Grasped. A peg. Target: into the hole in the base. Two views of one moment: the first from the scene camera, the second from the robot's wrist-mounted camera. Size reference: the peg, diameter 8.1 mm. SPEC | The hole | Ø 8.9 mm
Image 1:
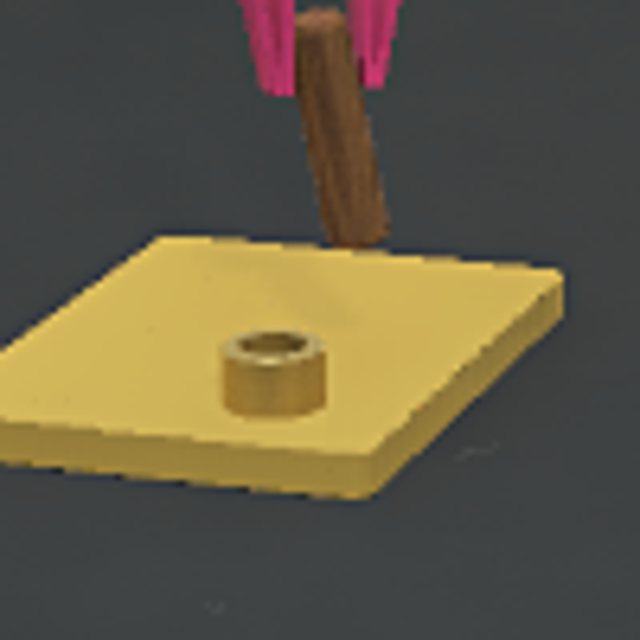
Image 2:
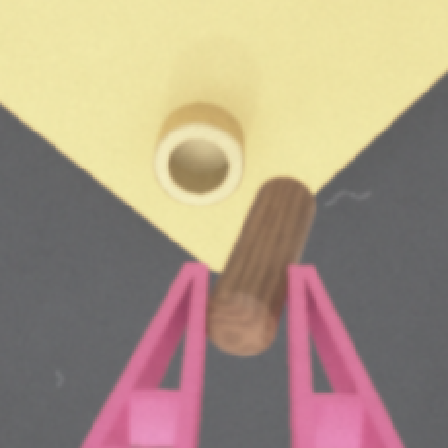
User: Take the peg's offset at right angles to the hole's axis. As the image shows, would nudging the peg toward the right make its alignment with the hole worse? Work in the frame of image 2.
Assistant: Yes

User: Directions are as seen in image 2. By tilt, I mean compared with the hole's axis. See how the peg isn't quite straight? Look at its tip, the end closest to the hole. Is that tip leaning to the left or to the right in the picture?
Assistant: Right

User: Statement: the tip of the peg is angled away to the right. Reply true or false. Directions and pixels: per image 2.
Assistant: true

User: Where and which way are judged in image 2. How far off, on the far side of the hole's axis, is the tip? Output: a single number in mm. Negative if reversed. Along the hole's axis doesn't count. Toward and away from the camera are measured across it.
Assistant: -1.3
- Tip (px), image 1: (359, 240)
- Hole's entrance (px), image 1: (272, 344)
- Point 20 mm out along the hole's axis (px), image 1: (269, 191)
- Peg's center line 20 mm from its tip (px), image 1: (329, 94)
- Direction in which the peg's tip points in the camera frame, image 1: [0.16, 0.93, 0.33]
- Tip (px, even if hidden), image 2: (286, 200)
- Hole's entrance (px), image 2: (198, 166)
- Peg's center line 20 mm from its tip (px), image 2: (256, 278)
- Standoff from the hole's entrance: 11.8 mm
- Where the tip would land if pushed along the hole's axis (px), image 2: (284, 162)
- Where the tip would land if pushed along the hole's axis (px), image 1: (360, 329)
